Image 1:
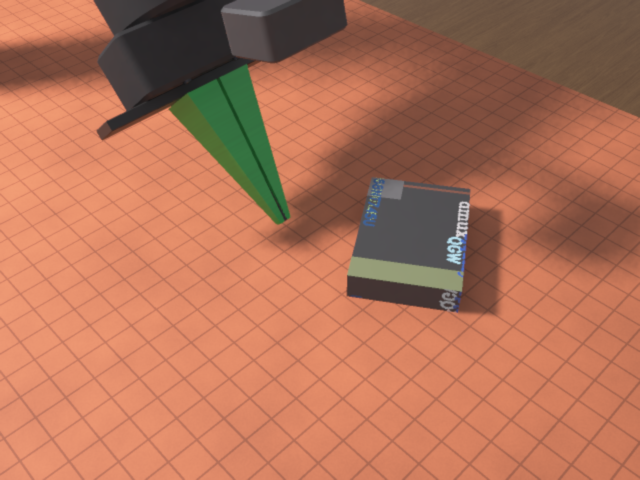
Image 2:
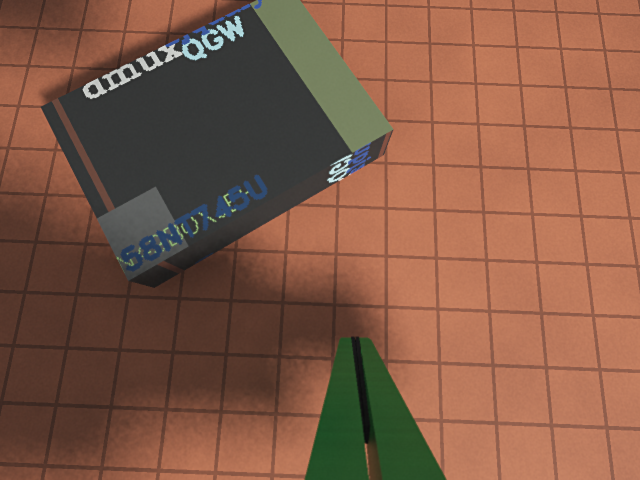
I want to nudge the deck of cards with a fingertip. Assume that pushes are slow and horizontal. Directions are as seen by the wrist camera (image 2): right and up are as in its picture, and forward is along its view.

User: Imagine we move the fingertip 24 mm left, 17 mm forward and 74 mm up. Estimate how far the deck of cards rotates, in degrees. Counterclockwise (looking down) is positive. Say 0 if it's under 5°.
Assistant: 32

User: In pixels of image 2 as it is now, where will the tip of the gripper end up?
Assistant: [272, 92]

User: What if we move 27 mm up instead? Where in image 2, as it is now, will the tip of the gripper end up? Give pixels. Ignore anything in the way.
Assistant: [354, 243]

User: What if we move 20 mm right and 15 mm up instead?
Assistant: [429, 286]

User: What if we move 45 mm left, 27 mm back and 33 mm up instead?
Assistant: [136, 211]

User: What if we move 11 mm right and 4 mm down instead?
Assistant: [396, 360]
